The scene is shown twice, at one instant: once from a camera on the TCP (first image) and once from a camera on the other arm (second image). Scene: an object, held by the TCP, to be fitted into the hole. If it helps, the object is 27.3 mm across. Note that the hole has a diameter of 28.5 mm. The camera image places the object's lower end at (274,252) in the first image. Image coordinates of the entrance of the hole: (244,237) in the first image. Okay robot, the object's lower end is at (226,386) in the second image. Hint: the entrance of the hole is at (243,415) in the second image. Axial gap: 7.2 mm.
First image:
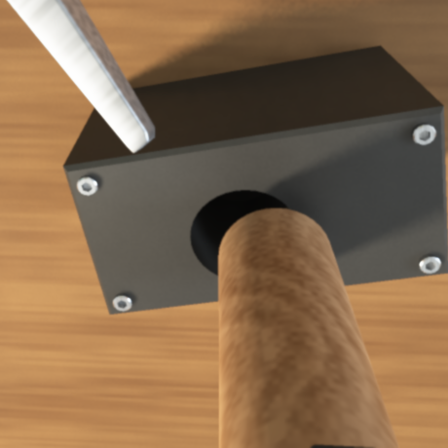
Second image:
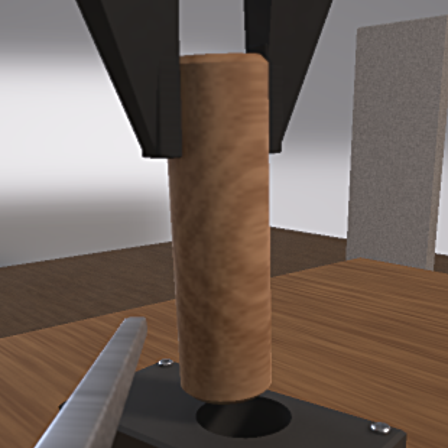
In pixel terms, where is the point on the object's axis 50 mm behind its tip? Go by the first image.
(304,435)
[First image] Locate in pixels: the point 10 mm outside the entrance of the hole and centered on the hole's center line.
(247,262)
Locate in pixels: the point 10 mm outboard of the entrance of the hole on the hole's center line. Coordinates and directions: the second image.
(243,383)
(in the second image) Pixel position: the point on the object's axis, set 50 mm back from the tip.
(220,221)
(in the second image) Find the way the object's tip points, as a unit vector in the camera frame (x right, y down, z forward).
[0.03, 0.95, 0.31]
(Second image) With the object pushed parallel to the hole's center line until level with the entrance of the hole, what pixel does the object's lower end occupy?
(226,408)
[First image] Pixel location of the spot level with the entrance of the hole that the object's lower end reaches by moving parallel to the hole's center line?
(271,235)
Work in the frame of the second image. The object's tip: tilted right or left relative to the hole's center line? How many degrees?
right, 2 deg
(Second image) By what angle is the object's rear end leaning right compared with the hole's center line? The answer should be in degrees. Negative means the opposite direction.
-2
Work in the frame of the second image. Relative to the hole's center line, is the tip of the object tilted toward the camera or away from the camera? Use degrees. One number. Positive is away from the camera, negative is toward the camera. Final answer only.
2
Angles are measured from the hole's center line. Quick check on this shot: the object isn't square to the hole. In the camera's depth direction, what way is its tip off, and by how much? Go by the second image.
Away from the camera, 2°
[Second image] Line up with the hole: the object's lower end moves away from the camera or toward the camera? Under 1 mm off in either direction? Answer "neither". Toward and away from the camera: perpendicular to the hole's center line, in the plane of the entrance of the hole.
toward
